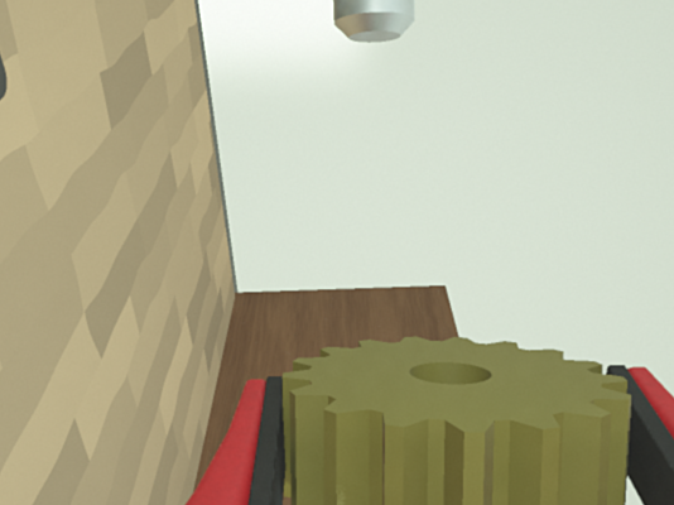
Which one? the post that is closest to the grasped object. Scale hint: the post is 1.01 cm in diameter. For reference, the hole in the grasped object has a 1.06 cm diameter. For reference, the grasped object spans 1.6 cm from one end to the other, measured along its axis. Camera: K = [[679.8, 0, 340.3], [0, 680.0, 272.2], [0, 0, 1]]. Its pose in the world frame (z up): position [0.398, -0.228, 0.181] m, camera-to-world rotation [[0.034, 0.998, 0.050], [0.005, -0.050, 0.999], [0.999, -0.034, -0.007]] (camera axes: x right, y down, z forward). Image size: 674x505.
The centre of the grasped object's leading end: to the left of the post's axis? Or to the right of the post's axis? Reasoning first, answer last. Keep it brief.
Leading end at (450, 372), post at (374, 37)
Gap along the axis ≈ 42.7 mm
Pushed straight on, it lands at (444, 31)
Its miss has a component of 70.5 px to the right
Scale that way ≈ 8.17 px/mm
Offset = 70.5 / 8.17 = 8.6 mm
Answer: right
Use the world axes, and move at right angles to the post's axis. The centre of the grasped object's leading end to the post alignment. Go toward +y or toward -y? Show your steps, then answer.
Move to the right ≈ -8.6 mm, along [0.01, -0.10, 0.99]
Move further from the camera ≈ 1.0 mm, along [-0.07, 0.99, 0.10]
y: -8.6 × -0.1 + 1.0 × 0.99 = 1.8 mm
Answer: +y
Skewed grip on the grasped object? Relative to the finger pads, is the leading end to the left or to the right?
right
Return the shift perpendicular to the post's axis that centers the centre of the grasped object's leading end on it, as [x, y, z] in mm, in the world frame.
[-0.1, 1.9, -8.5]
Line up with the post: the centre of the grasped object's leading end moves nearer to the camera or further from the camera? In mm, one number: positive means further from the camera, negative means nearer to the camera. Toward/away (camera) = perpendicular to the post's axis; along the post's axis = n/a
1.0
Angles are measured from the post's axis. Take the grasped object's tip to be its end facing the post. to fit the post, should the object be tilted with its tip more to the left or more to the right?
left
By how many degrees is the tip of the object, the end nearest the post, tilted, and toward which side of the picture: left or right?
2° to the right
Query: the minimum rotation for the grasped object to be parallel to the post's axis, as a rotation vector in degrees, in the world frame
[0, -2, 0]
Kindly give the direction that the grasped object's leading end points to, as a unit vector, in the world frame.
[-1.00, -0.07, 0.03]
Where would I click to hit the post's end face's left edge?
(348, 38)
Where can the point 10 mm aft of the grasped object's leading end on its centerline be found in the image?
(448, 446)
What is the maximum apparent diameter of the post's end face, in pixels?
52
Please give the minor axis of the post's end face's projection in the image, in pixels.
11
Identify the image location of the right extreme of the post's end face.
(400, 35)
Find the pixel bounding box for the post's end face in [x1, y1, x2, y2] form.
[348, 30, 400, 42]
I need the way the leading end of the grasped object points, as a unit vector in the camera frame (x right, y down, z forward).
[0.00, -0.99, -0.12]
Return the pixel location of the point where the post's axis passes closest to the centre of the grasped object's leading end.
(383, 370)
